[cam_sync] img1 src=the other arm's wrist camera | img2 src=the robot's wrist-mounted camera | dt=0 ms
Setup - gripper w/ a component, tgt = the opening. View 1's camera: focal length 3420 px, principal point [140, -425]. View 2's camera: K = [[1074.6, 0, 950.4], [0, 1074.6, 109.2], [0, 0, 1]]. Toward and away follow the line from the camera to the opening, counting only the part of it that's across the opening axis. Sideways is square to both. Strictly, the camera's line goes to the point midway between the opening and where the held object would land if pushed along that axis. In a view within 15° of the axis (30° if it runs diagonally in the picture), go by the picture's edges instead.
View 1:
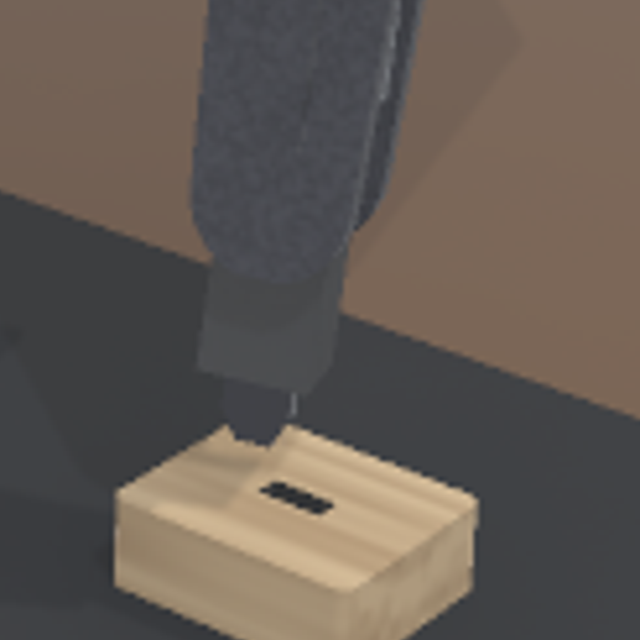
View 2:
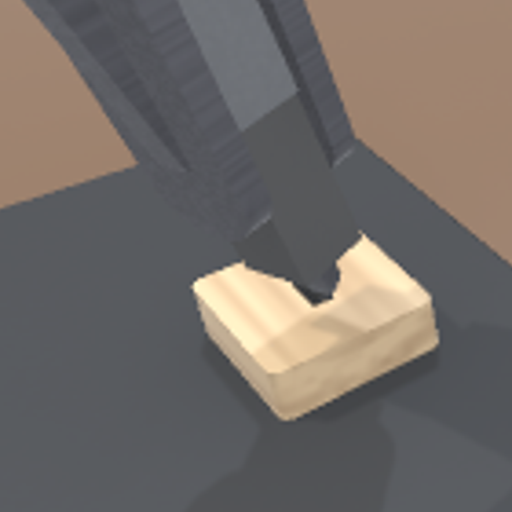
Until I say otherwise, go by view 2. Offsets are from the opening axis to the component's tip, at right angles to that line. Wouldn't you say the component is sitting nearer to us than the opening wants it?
Yes

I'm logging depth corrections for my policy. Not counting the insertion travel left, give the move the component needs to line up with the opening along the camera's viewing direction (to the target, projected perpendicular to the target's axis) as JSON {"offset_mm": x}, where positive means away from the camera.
{"offset_mm": 3.4}

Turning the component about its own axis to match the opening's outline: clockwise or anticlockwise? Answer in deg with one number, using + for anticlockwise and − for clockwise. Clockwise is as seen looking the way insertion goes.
-20.2

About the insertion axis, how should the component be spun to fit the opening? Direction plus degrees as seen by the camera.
CW 20.2°

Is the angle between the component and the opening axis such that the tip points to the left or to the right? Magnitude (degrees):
Right, 8.7°

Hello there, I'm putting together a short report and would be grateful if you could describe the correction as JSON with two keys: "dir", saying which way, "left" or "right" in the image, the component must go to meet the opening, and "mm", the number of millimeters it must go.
{"dir": "left", "mm": 0.9}

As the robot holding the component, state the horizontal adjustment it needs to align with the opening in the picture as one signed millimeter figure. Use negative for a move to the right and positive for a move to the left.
+0.9 mm

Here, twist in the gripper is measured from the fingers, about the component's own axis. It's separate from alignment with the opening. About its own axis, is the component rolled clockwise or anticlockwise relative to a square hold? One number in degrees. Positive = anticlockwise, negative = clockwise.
0.0

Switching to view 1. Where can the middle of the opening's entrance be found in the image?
[297, 497]

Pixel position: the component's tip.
[253, 441]

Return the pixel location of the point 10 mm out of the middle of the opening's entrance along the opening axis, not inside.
[305, 348]

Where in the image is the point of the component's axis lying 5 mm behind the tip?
[265, 364]

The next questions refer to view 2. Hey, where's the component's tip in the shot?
[323, 289]

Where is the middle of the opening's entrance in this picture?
[312, 291]

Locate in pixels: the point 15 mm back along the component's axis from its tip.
[262, 168]

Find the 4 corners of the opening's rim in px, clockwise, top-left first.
[290, 284], [312, 275], [334, 298], [313, 307]

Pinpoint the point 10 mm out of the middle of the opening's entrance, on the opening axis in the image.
[291, 208]

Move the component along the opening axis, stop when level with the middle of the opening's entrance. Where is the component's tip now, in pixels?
[328, 309]

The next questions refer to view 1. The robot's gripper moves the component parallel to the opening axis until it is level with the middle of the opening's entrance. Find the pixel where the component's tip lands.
[251, 478]

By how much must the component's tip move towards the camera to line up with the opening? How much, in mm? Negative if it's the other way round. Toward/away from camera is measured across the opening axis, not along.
2.1

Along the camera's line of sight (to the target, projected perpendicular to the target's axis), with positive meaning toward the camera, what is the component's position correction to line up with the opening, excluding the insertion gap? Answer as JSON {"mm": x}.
{"mm": 2.1}

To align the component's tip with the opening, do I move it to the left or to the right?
Right
